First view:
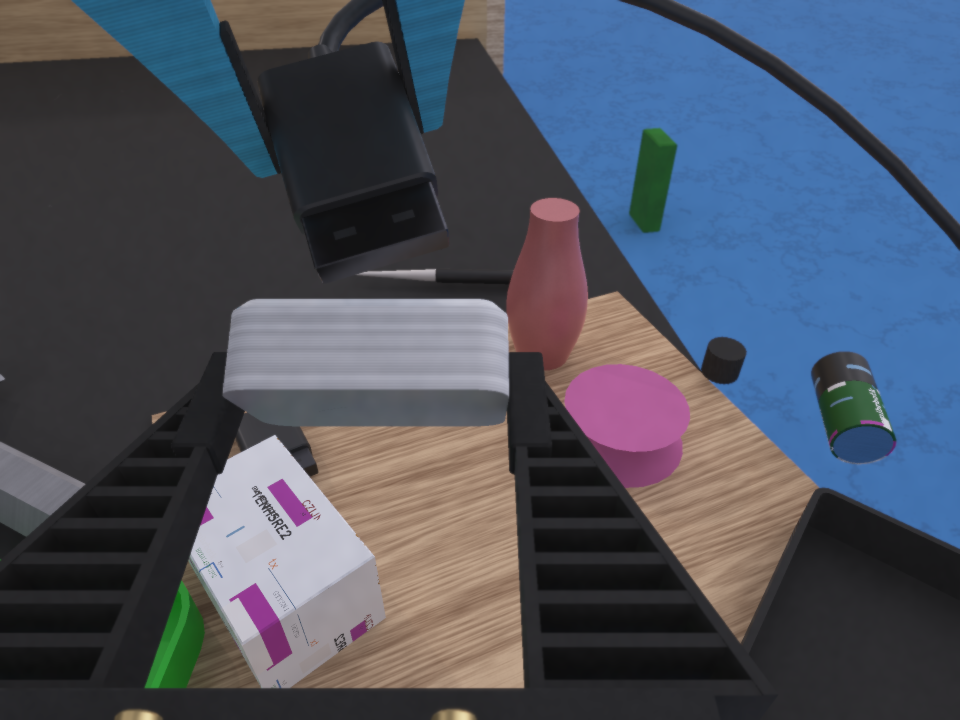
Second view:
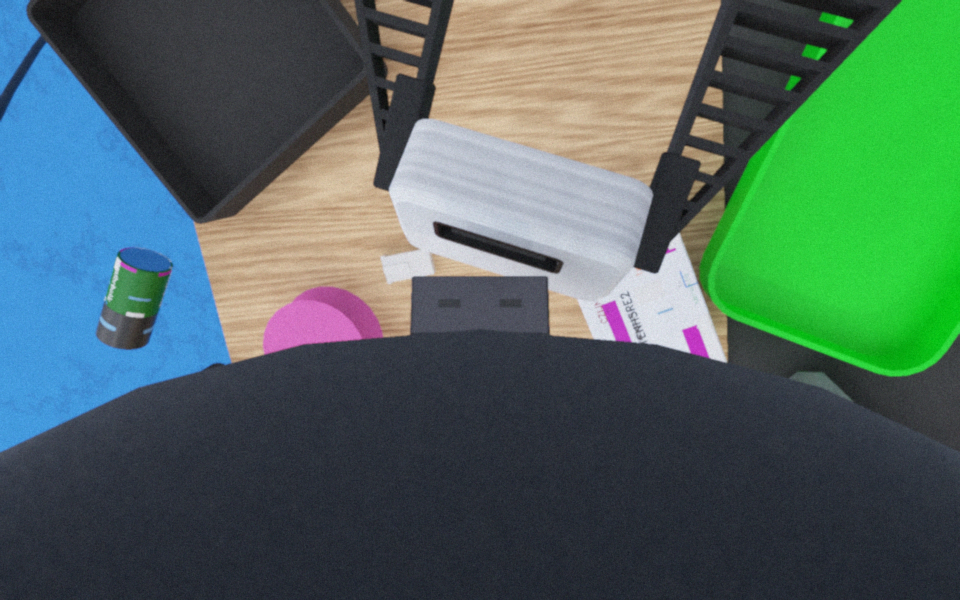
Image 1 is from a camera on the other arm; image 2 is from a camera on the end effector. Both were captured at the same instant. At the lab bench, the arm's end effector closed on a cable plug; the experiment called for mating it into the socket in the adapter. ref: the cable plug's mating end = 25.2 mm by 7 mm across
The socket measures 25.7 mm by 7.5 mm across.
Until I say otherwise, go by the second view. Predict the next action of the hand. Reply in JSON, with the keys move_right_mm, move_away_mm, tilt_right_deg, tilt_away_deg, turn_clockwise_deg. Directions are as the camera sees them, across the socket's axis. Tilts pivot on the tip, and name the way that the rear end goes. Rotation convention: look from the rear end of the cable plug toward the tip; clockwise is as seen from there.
{"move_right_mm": 1.1, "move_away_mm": 6.6, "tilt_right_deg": -18, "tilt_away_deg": 1, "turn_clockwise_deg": 0}
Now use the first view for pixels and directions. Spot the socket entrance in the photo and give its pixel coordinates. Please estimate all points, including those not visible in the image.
[384, 318]
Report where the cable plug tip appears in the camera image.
[384, 257]
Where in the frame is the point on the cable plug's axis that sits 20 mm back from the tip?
[356, 169]
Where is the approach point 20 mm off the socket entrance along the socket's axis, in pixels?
[388, 225]
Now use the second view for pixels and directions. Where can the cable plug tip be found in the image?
[479, 280]
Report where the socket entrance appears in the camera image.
[497, 248]
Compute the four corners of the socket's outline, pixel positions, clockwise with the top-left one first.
[436, 222], [559, 261], [554, 272], [439, 236]
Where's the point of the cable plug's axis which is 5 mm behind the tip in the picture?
[479, 306]
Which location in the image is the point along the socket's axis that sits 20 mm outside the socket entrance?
[465, 339]
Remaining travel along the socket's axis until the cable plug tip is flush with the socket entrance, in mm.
10 mm
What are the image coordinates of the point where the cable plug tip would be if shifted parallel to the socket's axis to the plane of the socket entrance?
[495, 235]
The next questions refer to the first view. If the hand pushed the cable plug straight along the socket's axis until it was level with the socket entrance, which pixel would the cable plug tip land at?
[382, 305]
